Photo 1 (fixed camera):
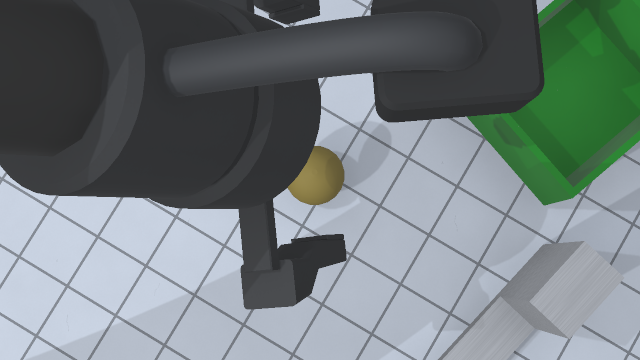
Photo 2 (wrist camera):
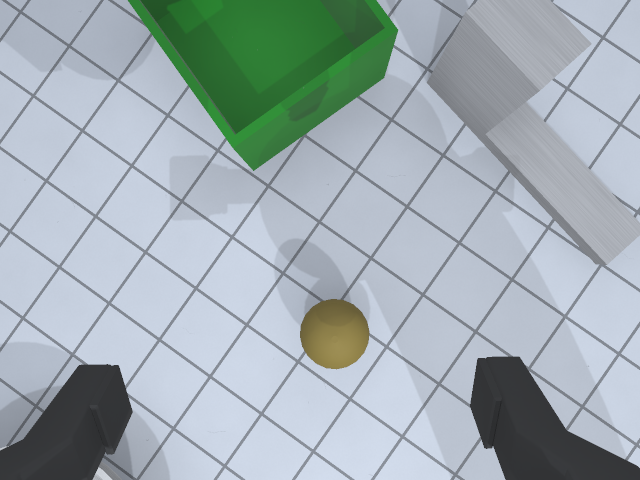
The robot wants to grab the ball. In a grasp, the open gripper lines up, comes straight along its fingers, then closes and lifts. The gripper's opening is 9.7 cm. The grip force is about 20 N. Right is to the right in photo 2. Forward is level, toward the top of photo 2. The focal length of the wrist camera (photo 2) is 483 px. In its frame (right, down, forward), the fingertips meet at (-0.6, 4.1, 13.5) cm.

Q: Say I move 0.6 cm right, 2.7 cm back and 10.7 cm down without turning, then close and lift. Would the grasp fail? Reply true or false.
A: true

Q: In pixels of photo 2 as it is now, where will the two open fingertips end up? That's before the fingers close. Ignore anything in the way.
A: (228, 384) and (422, 381)

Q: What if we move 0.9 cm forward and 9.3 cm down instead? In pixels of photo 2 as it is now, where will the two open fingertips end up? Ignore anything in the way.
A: (210, 315) and (414, 311)

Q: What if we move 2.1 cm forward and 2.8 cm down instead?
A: (162, 304) and (447, 298)

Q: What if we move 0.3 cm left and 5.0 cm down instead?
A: (173, 352) and (425, 347)

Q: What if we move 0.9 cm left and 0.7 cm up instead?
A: (82, 395) and (445, 388)
